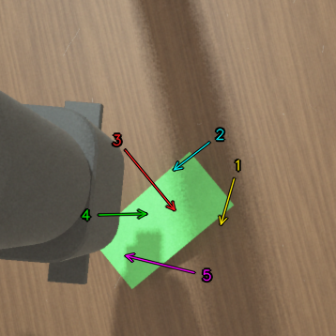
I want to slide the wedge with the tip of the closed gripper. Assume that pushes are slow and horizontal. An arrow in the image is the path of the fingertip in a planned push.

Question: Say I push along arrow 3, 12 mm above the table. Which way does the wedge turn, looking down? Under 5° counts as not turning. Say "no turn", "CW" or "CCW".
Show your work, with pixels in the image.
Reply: The push goes from (125, 150) to (174, 209).
In the image, it goes mostly down.
The center of mass is at (174, 211).
The push's line passes through the center of mass.
Pushing down, through the center of mass, slides it with almost no turn.
Answer: no turn
